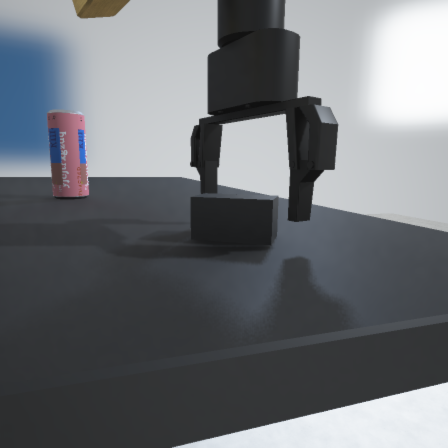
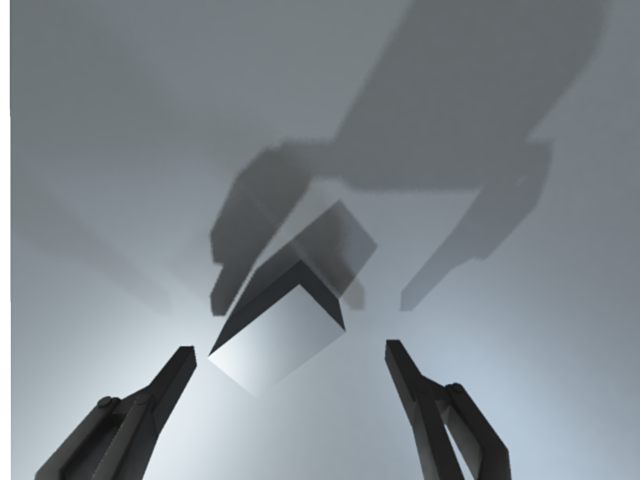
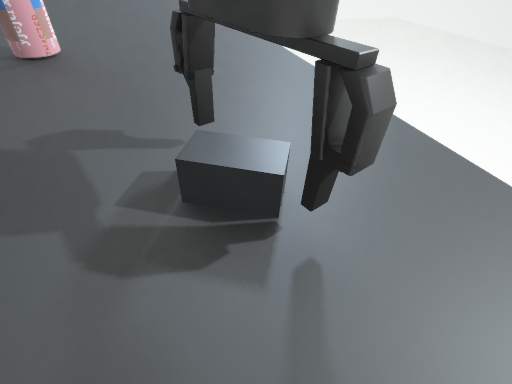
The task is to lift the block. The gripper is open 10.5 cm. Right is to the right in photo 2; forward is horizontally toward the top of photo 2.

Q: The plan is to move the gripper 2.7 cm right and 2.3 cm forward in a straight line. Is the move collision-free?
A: No
